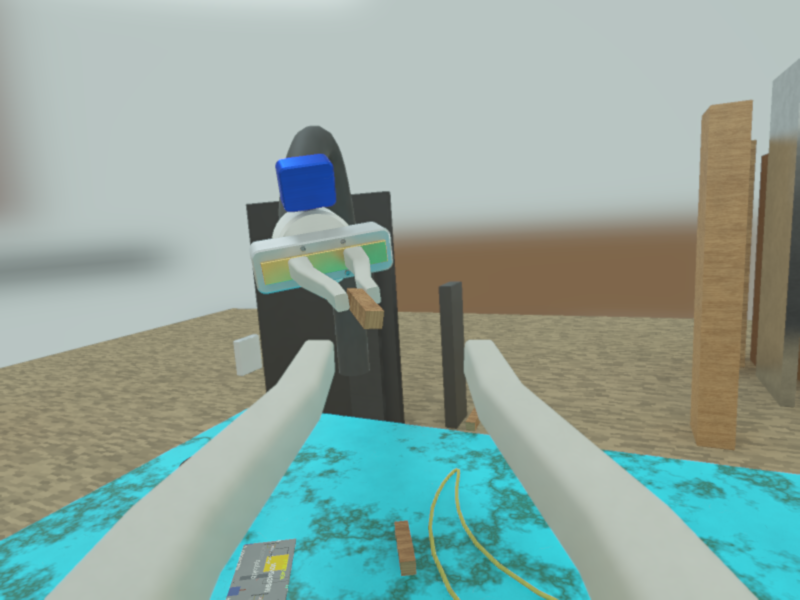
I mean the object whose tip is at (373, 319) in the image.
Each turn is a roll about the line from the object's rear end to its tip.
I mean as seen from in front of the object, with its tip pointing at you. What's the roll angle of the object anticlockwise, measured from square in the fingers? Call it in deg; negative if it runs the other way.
-13
